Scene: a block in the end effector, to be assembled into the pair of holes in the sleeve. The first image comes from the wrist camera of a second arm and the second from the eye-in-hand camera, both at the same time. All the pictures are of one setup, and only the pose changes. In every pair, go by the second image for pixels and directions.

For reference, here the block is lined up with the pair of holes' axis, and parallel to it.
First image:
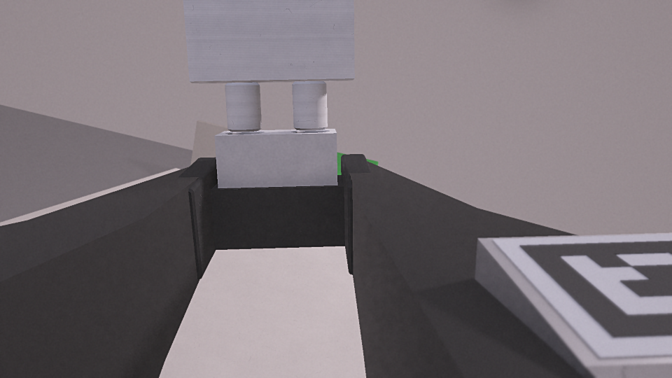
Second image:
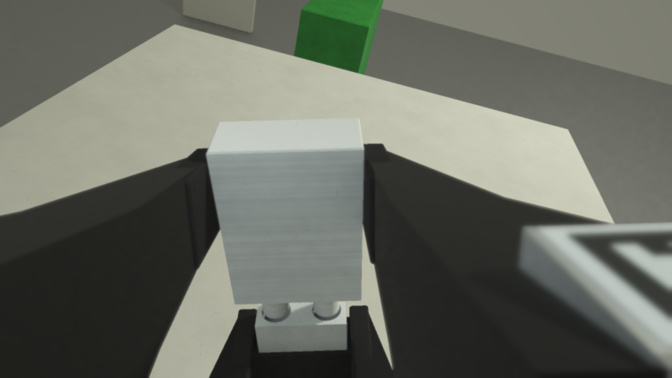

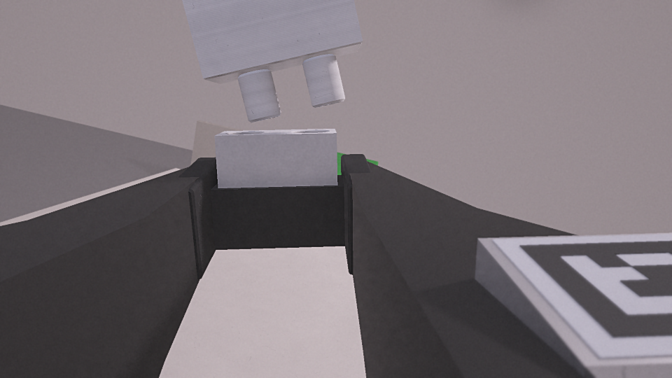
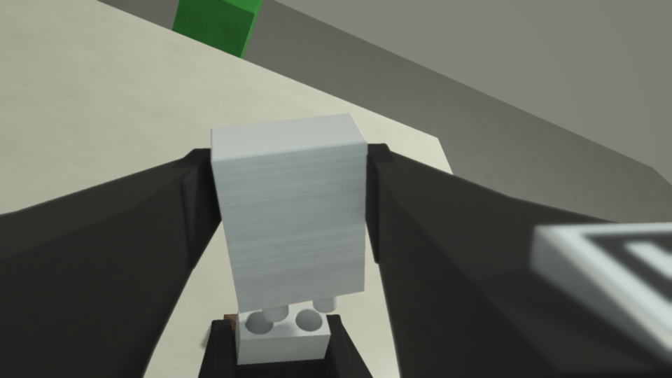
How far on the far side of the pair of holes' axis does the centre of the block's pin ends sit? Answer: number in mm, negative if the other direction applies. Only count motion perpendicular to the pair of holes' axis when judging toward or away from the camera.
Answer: 2
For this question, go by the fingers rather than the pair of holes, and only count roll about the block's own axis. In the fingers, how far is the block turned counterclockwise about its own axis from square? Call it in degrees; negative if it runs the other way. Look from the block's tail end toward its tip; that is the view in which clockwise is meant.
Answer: 11

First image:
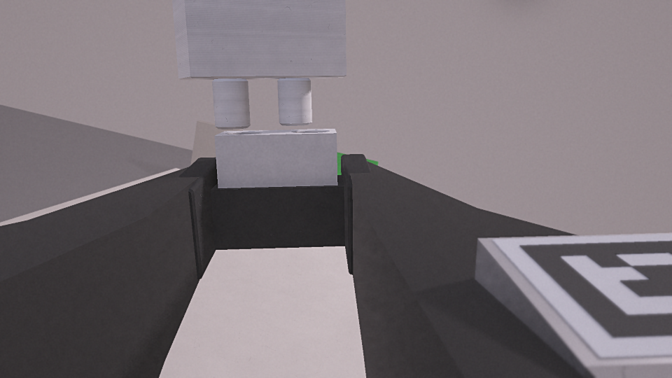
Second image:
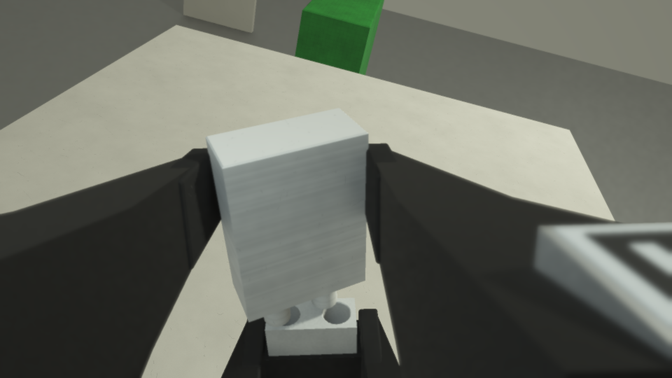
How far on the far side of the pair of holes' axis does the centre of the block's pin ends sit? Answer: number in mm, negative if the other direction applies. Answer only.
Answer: 1
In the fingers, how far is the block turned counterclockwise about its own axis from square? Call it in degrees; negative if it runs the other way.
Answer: 24
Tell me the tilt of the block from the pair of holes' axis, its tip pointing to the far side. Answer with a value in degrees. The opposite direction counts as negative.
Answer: 0

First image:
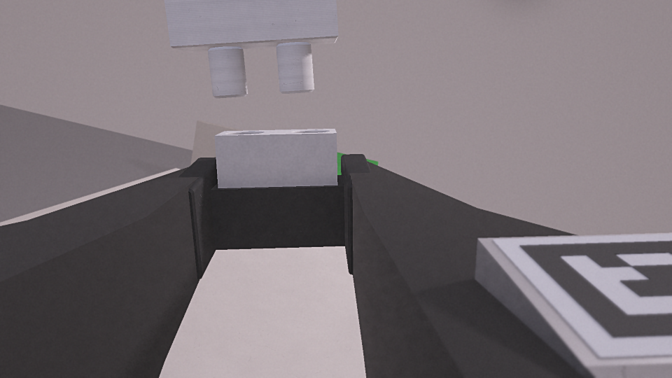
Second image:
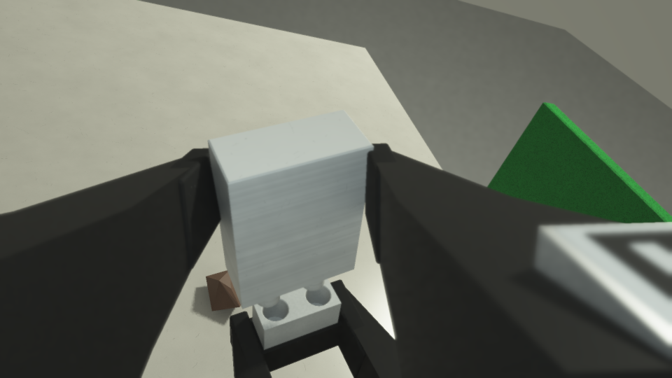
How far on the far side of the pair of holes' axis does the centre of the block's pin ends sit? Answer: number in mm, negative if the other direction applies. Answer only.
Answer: -1
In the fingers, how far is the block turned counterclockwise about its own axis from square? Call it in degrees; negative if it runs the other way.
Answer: 24
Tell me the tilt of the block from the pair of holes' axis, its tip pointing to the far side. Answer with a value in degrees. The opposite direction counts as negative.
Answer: 2

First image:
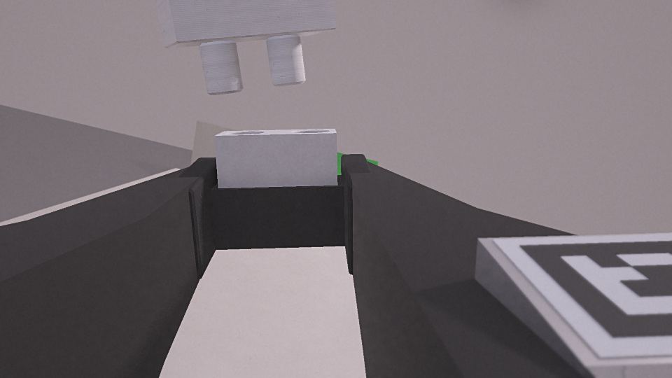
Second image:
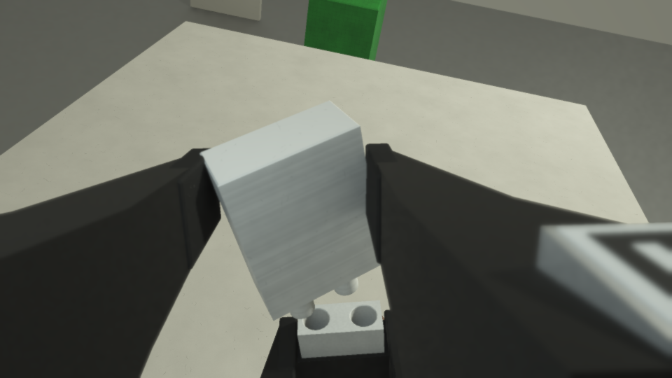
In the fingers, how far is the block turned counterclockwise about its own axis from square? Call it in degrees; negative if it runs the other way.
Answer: 26
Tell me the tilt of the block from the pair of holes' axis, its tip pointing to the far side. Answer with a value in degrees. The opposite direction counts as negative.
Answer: 3
